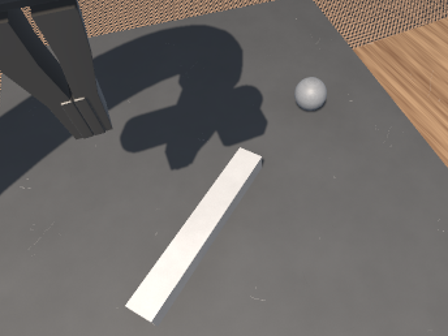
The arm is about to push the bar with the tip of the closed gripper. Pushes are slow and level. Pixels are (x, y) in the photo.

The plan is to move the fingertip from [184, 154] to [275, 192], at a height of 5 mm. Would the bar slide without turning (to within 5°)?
No.
